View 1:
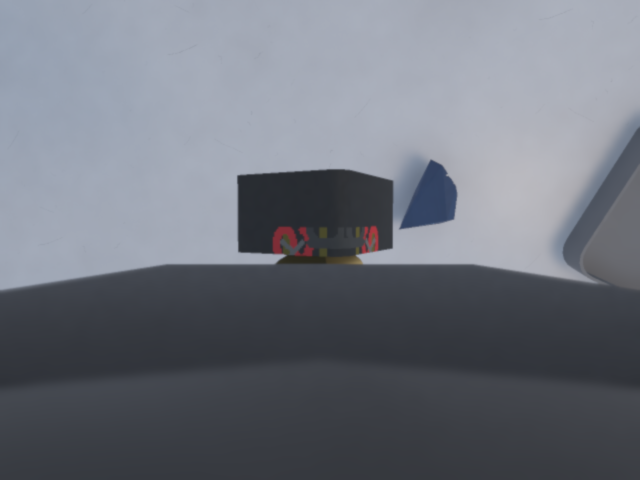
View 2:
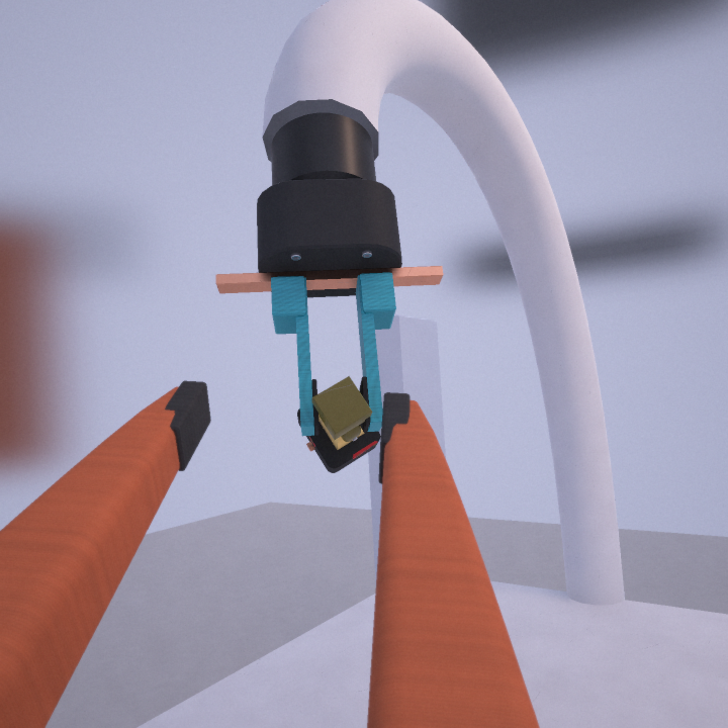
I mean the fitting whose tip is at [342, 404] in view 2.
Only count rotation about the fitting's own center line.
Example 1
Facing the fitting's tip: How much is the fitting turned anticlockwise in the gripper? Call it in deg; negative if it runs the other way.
28
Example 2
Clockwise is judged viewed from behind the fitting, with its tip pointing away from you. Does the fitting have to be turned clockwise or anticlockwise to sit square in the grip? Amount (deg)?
anticlockwise, 28°
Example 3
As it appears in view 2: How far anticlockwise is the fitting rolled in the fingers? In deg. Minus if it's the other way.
28
